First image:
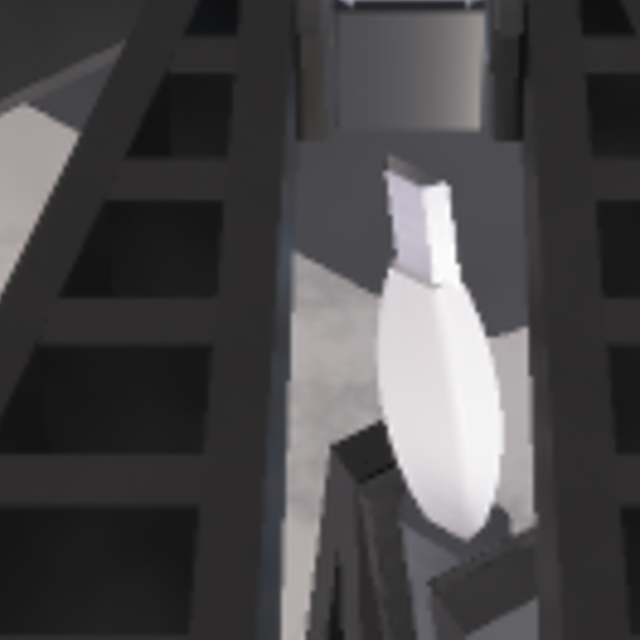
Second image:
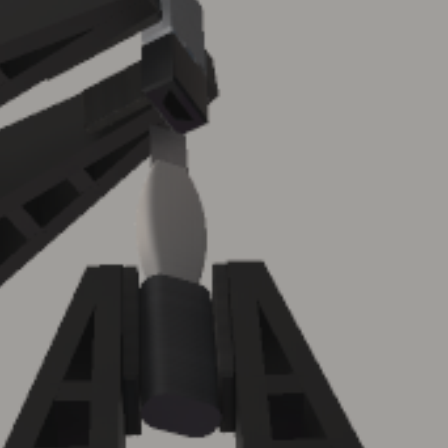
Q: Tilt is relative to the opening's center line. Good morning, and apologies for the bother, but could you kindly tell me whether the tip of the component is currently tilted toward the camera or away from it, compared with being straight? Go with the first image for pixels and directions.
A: Toward
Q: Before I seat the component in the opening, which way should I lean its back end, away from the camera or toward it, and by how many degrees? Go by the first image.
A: Toward the camera, by 4 degrees.
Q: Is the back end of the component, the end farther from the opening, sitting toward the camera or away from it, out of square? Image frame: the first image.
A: Away from it
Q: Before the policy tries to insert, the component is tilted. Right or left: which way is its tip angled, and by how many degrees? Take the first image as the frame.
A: Left, 5 degrees
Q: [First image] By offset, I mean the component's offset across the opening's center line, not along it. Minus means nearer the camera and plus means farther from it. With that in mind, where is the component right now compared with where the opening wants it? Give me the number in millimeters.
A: -1.4 mm
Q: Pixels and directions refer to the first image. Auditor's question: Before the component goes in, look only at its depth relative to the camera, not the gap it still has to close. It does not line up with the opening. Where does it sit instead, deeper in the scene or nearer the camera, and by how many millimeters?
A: Nearer the camera, 1.4 mm
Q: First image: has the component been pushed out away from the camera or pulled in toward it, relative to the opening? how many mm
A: pulled in toward the camera, 1.4 mm
